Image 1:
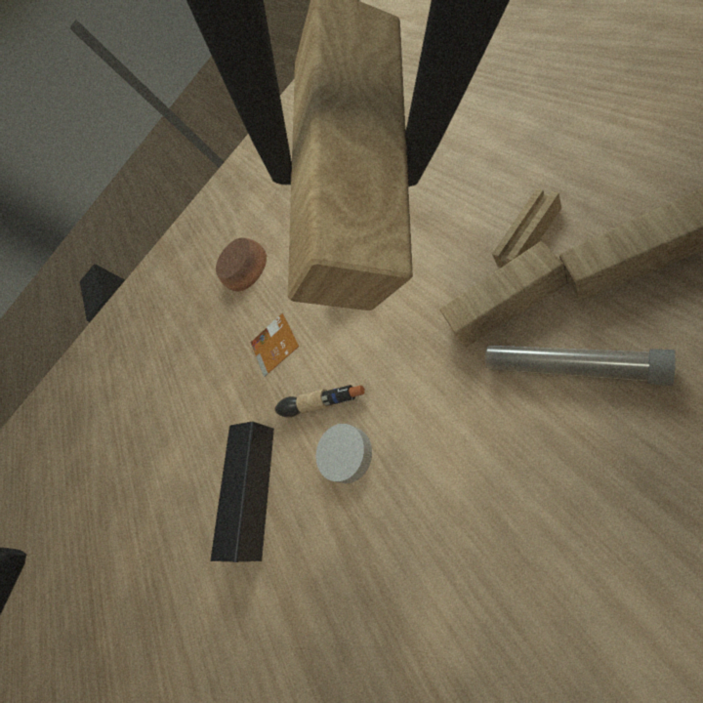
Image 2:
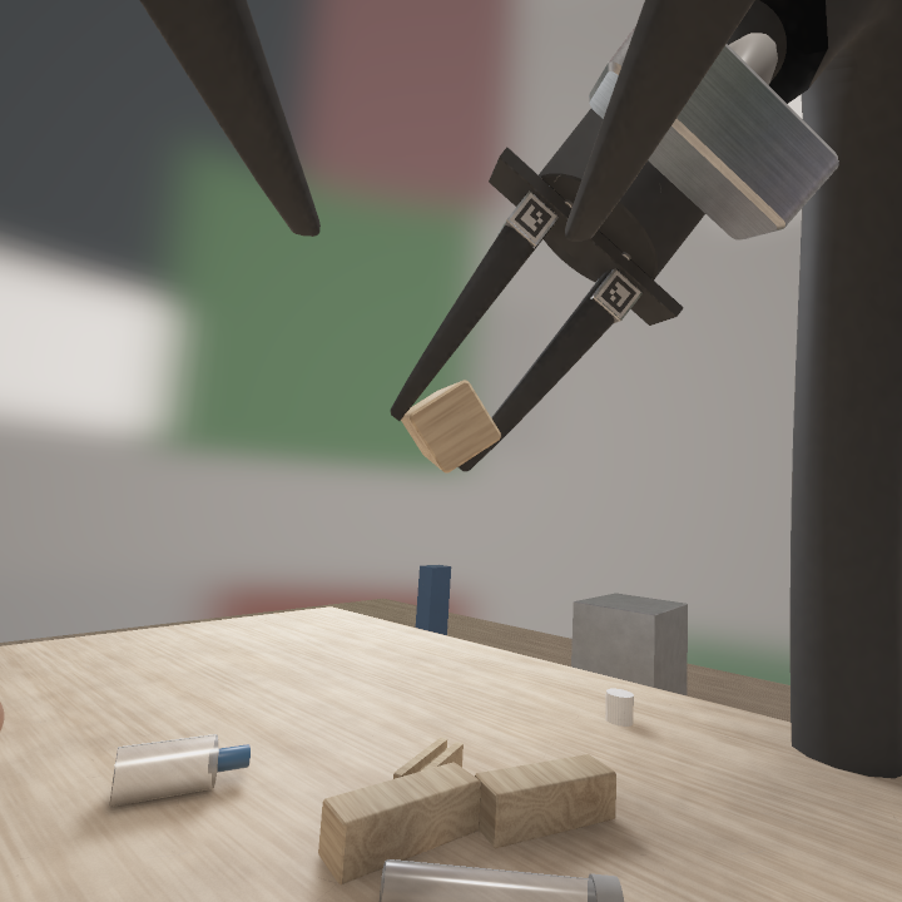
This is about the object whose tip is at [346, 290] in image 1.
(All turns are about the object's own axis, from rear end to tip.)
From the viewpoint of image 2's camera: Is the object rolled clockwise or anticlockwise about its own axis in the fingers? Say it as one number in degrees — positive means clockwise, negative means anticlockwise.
19
